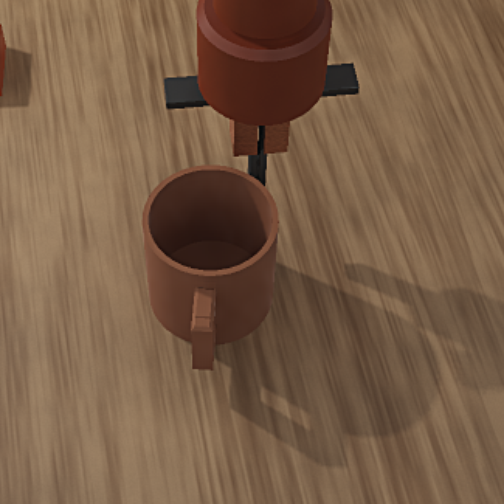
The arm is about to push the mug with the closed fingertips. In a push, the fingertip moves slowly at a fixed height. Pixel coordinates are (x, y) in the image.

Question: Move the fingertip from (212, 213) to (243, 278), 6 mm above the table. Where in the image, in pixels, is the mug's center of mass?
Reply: (210, 270)

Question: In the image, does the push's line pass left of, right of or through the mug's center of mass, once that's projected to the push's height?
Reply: Right of it

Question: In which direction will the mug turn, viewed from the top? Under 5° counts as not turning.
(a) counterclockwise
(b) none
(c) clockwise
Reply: c
